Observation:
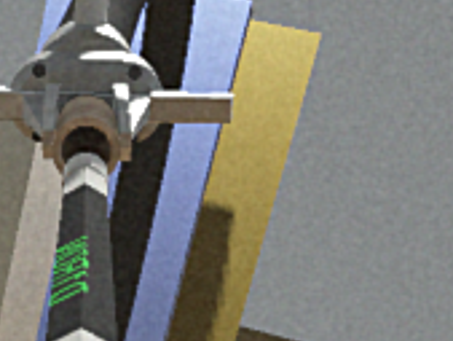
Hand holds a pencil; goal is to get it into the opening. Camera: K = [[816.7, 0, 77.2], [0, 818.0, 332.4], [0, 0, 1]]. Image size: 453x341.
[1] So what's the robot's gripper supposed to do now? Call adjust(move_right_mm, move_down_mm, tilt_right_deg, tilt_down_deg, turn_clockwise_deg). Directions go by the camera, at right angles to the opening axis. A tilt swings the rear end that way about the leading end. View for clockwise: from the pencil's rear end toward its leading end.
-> adjust(0.0, 0.6, 0, 0, 0)

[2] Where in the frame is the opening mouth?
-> (86, 151)

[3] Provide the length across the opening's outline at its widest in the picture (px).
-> 50 px

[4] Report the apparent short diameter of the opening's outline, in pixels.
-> 50 px

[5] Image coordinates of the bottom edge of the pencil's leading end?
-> (85, 192)

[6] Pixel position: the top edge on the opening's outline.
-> (86, 126)

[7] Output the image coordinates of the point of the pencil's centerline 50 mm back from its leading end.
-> (83, 237)

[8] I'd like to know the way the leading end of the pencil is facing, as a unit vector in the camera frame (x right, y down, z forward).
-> [0.01, -0.42, 0.91]

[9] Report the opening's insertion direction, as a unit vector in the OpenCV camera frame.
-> [0.01, -0.42, 0.91]

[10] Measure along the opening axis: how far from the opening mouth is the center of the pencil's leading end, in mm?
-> Can't tell exactly when looking along the axis: probably 15 to 39 mm. A side view would settle it.

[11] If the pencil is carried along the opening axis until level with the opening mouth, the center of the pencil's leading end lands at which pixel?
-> (86, 149)
